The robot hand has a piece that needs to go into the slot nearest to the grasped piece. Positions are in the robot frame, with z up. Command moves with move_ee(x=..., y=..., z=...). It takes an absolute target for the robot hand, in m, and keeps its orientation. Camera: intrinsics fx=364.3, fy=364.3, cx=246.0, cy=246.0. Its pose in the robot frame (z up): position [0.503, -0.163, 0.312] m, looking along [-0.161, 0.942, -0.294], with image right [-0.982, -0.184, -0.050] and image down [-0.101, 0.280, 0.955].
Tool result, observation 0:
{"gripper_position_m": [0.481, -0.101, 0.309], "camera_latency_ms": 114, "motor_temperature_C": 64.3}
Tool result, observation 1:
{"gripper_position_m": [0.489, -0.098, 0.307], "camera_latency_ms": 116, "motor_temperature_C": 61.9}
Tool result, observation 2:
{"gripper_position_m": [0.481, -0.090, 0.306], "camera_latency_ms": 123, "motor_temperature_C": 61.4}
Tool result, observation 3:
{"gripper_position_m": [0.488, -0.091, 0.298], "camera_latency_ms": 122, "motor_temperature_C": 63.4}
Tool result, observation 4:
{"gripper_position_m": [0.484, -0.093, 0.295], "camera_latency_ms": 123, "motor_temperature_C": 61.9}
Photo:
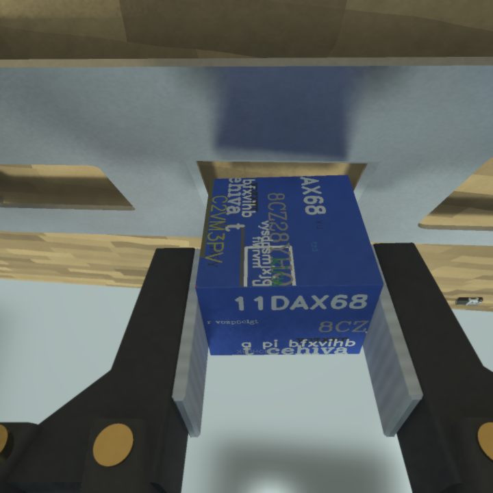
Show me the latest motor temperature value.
61.9 C
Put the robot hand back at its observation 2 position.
move_ee(x=0.481, y=-0.090, z=0.306)
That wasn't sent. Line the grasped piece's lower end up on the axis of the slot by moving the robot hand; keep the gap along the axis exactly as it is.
move_ee(x=0.483, y=-0.088, z=0.295)
